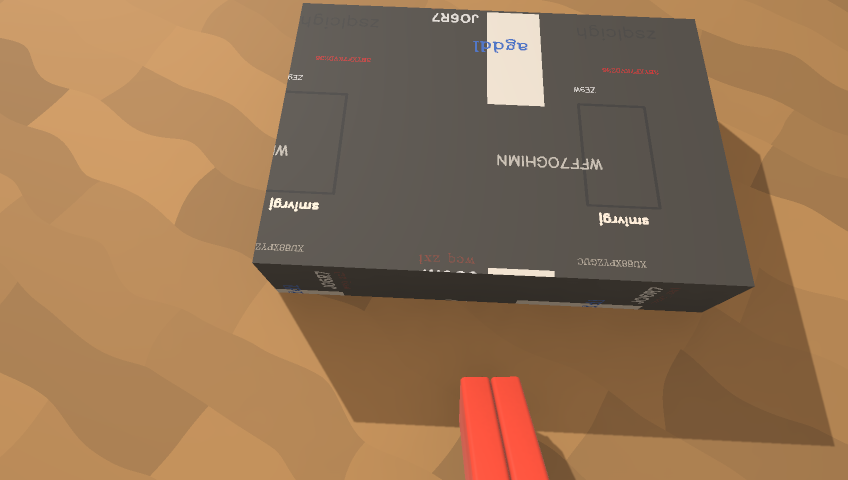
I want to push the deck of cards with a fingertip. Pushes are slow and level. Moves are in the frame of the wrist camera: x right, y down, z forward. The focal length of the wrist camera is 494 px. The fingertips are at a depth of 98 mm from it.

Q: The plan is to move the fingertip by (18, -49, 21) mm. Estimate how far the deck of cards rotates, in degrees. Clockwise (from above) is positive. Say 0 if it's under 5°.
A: -23

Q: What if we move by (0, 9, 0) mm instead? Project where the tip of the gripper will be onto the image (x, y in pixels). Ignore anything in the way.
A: (487, 441)

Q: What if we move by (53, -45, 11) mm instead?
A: (720, 175)

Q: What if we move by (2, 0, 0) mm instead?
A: (495, 395)
